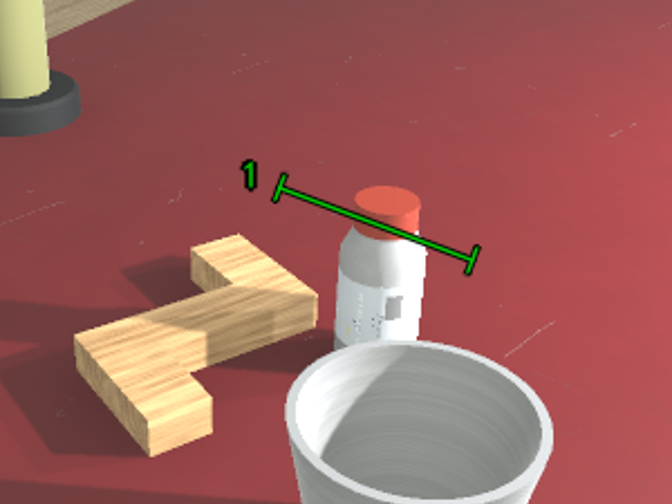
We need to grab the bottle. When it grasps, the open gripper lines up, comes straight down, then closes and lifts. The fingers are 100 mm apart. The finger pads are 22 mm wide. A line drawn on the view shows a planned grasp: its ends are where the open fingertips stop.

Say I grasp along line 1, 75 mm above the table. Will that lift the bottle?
Yes
